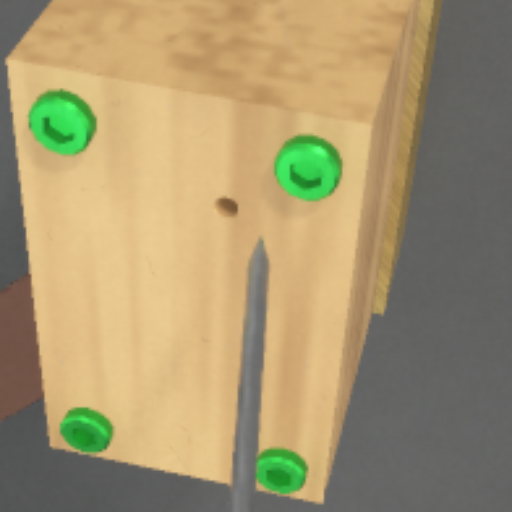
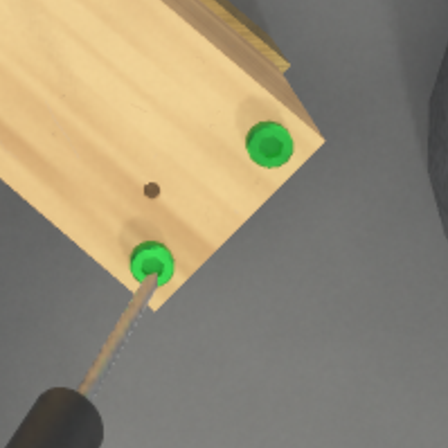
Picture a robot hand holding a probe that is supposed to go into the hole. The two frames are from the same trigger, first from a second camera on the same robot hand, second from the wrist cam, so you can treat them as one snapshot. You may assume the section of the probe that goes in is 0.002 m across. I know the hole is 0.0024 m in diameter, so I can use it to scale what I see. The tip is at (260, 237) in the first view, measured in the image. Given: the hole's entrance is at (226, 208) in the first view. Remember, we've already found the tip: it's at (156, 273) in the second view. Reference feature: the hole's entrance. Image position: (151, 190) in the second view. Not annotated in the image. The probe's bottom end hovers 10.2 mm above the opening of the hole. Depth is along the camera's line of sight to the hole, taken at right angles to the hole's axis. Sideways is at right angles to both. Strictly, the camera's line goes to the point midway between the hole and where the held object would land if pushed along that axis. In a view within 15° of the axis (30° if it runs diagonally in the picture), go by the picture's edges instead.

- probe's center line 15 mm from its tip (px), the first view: (251, 374)
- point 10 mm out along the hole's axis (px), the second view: (155, 219)
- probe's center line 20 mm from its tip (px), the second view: (115, 342)
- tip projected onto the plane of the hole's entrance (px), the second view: (152, 241)
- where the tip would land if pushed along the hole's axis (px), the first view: (284, 176)

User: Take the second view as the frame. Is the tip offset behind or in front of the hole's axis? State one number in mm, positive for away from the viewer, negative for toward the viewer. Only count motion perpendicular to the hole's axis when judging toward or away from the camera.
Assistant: 7.7

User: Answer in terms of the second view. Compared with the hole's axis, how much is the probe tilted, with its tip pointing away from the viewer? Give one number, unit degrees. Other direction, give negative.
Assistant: 3

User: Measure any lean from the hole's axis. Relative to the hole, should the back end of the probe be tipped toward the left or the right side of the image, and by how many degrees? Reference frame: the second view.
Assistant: Toward the right side, 17 degrees

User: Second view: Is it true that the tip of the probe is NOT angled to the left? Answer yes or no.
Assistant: yes

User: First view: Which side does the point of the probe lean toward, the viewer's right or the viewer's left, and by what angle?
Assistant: The viewer's left, 14°

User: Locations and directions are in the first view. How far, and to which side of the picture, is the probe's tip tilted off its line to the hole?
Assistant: 14° to the left
